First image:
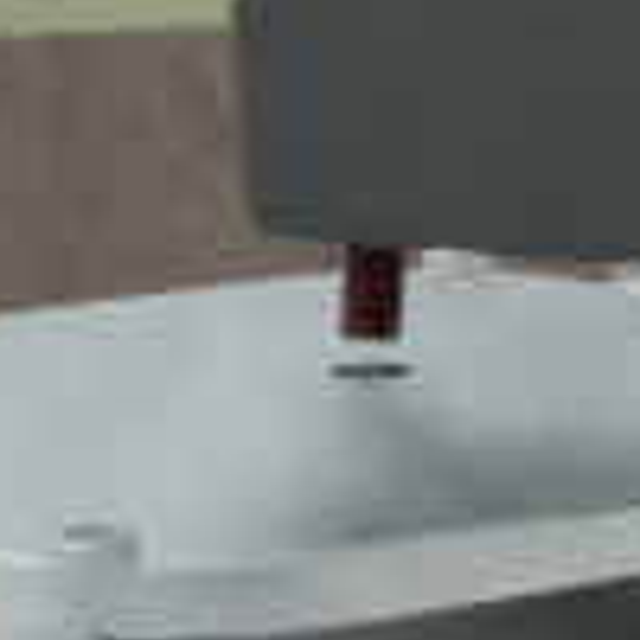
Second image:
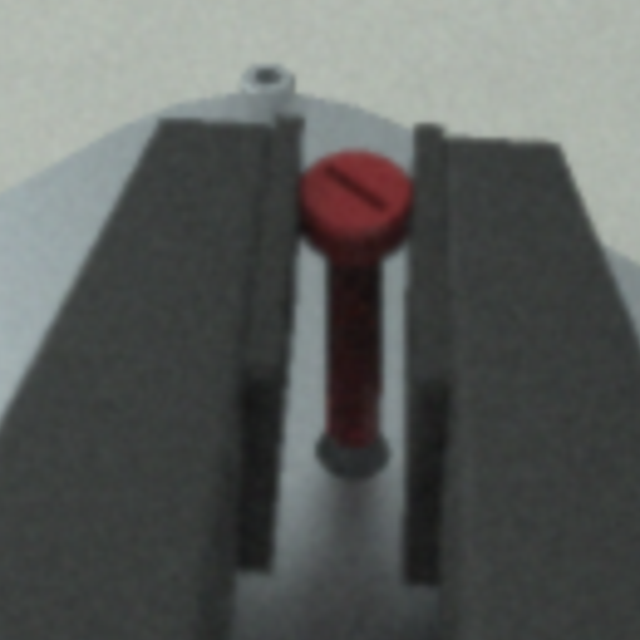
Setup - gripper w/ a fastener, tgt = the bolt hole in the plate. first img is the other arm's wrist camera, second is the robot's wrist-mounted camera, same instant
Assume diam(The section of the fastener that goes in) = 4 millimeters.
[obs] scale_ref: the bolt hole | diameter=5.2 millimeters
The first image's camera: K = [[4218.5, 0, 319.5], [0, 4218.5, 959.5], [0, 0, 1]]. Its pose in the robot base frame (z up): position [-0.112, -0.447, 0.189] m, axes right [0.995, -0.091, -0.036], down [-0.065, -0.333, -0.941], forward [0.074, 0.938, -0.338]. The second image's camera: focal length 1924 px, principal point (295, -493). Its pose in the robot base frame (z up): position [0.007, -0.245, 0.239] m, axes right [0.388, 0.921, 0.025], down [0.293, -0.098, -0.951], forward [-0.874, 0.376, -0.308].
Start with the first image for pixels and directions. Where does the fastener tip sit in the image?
(369, 335)
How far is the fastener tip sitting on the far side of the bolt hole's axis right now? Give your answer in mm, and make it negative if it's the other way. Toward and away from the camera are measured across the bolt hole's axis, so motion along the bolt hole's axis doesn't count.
0
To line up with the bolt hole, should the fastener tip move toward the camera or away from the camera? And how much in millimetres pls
0 mm
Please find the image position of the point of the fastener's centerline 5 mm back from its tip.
(374, 253)
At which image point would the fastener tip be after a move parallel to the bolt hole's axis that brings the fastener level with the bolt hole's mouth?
(370, 371)
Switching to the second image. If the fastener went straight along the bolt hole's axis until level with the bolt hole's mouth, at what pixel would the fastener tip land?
(352, 451)
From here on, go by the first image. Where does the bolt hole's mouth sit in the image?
(369, 370)
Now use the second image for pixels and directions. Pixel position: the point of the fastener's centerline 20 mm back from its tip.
(355, 203)
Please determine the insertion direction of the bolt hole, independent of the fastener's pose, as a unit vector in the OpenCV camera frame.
[-0.02, 0.95, 0.31]
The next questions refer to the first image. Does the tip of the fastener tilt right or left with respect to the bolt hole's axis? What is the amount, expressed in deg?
Left, 6°
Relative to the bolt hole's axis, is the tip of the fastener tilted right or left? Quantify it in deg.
Left, 6°
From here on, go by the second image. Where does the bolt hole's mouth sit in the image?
(352, 450)
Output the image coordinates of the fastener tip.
(353, 426)
